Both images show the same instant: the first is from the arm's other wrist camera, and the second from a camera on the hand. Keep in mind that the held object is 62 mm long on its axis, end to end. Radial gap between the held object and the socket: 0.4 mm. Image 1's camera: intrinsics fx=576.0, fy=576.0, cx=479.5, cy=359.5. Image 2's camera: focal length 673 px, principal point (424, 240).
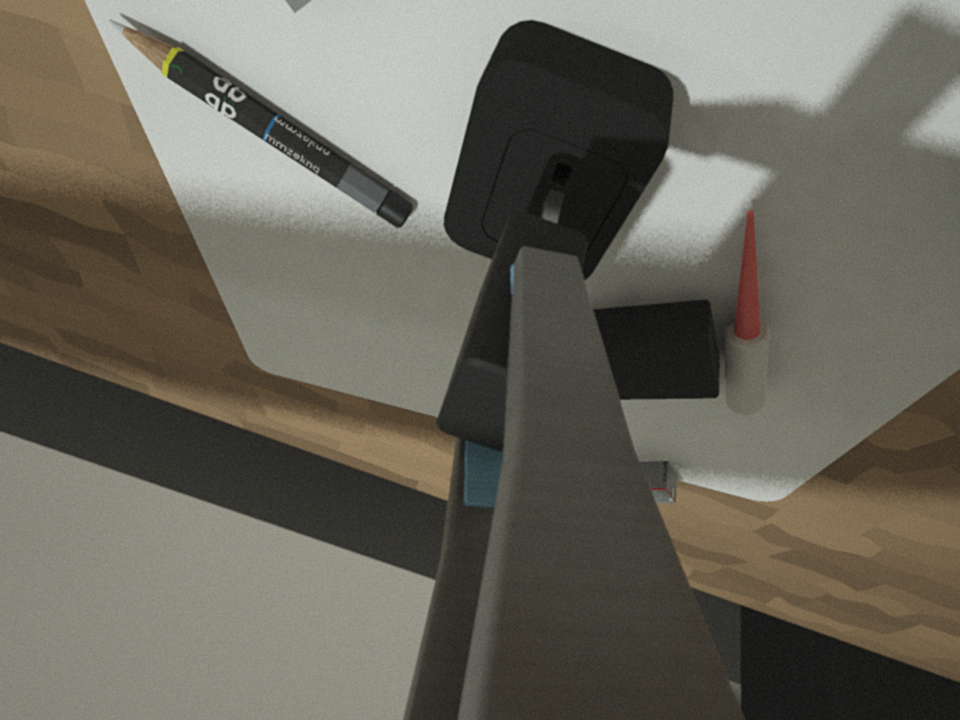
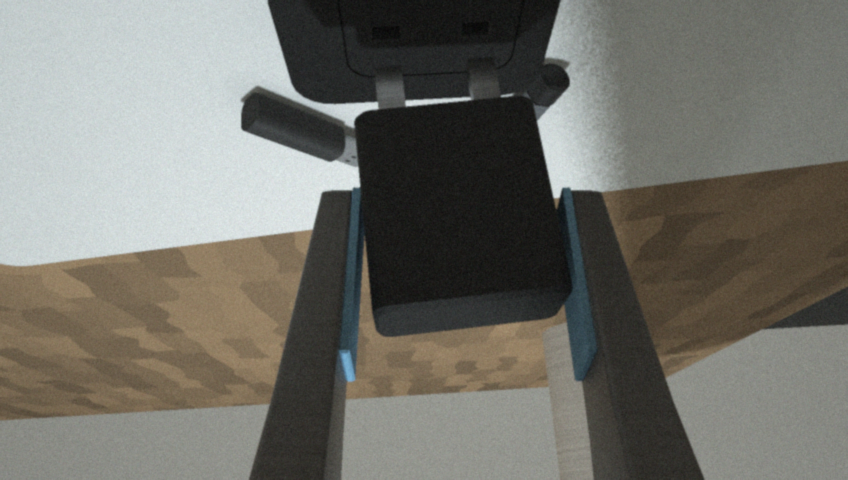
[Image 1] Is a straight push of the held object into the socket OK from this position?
Not yet. Swing the held object's back end 3 degrees toward the camera, pivoting on its tip. Then push it straight in.

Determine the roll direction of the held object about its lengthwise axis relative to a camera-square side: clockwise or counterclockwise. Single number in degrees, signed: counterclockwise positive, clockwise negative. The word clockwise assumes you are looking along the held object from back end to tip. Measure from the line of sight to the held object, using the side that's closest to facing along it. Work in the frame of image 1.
-7

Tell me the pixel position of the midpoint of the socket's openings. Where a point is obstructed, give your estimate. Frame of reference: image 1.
(548, 204)

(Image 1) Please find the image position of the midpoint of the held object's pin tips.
(541, 225)

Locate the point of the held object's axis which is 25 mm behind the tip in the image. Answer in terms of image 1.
(522, 292)

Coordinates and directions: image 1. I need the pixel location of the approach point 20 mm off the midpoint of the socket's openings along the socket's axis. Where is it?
(535, 250)

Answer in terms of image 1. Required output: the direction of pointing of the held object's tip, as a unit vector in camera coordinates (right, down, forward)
[0.25, -0.82, 0.52]

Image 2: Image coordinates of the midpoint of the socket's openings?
(431, 32)

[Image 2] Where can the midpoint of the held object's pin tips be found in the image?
(433, 66)

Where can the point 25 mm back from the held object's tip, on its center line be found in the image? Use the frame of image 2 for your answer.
(447, 157)

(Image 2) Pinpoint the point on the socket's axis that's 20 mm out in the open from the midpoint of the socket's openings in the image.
(437, 101)

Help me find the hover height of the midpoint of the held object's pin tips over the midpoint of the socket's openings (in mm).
9.8

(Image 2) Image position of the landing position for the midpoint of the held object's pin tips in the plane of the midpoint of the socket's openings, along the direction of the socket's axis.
(430, 33)

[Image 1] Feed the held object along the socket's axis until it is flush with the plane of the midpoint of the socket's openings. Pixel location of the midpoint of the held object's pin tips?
(547, 203)
